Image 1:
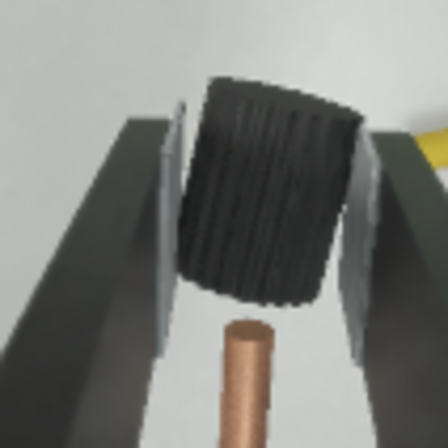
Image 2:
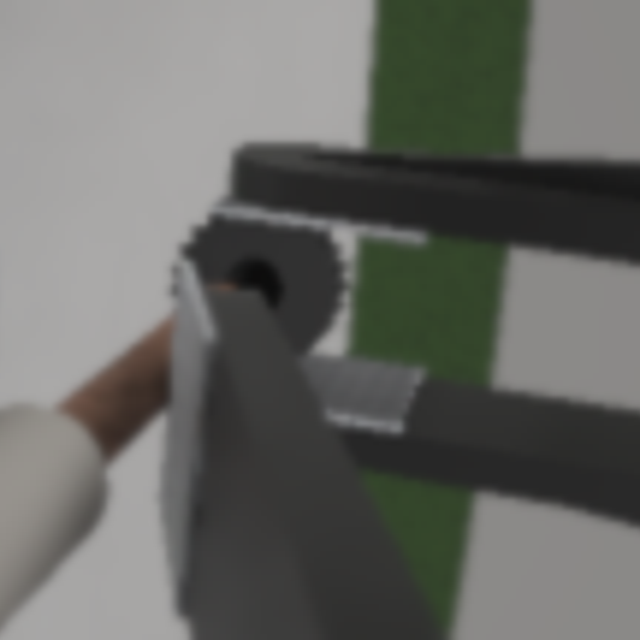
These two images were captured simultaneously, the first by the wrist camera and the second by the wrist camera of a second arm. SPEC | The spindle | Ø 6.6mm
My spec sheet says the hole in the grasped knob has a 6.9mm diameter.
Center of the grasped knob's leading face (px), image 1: (243, 276)
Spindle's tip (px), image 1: (249, 330)
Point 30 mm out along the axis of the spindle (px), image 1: (263, 100)
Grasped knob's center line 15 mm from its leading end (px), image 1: (272, 160)
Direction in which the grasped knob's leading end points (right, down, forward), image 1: [-0.23, 0.95, 0.19]
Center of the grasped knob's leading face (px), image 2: (252, 288)
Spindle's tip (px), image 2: (220, 312)
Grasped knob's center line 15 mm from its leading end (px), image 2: (268, 282)
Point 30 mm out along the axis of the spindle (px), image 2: (280, 257)
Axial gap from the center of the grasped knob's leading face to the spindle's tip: 8.0 mm
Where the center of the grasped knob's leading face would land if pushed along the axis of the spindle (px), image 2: (235, 304)
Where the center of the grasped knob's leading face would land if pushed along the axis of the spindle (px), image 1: (240, 334)
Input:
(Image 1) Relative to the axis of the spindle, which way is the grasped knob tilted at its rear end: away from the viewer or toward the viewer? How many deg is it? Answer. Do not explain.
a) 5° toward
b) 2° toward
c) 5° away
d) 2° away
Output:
c
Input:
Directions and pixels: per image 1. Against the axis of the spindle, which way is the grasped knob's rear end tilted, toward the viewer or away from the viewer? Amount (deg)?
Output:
5° away
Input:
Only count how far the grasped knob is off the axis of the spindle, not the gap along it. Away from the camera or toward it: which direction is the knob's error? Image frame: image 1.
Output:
Toward the camera.
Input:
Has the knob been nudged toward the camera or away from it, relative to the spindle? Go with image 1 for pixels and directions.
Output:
Toward it
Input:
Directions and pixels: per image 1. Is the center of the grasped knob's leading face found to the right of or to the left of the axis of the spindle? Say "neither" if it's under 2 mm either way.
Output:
neither
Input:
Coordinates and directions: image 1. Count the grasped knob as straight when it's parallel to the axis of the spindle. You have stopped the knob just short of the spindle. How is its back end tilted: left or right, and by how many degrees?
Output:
Right, 10°
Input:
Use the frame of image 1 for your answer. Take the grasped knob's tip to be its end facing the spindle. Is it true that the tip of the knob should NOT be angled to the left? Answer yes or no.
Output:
yes
